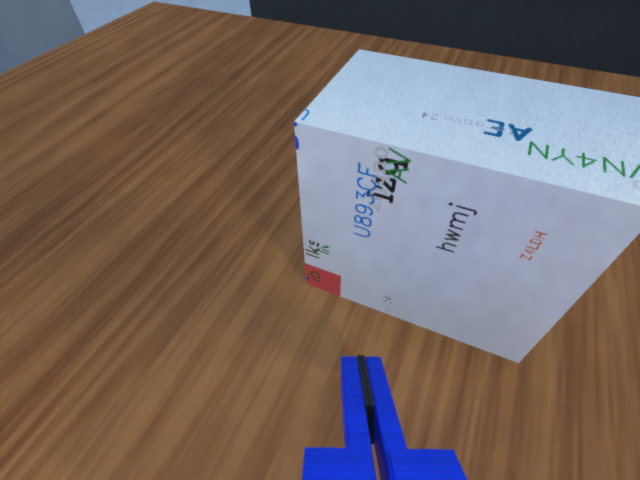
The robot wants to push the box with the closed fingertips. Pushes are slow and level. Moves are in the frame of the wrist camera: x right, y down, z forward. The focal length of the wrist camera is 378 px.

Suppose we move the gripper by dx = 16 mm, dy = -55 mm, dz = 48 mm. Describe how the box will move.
It slides, and turns clockwise by about 35° (seen from above).

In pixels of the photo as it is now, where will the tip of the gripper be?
(380, 234)

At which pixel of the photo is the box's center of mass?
(440, 209)
